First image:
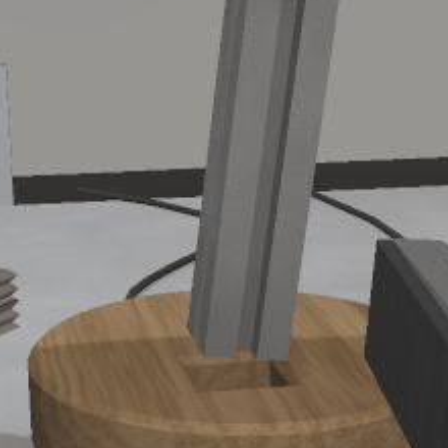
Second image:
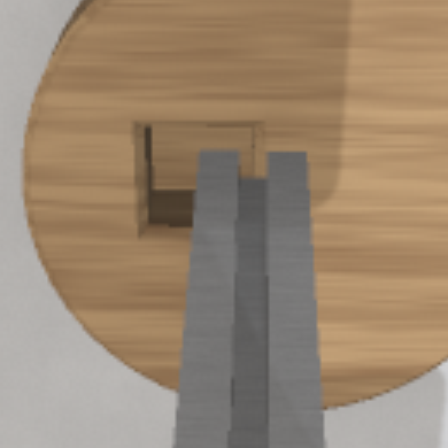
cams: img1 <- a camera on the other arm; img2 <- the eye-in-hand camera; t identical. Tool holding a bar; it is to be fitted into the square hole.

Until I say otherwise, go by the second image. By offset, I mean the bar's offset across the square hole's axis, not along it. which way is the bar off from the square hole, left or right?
right

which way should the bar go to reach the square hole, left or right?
left

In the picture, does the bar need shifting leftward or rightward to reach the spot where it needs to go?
It needs shifting leftward.

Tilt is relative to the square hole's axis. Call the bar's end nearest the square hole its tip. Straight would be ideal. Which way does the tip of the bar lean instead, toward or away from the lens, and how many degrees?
Toward the lens, 6.9°

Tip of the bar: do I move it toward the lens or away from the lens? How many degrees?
Away from the lens, 6.9°

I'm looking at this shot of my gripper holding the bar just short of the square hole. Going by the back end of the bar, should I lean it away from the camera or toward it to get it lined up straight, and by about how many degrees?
Toward the camera, 6.9°

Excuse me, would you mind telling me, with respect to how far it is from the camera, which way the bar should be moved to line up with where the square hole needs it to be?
Nearer the camera

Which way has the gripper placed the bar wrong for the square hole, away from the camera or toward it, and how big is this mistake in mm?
Away from the camera, 1.8 mm.
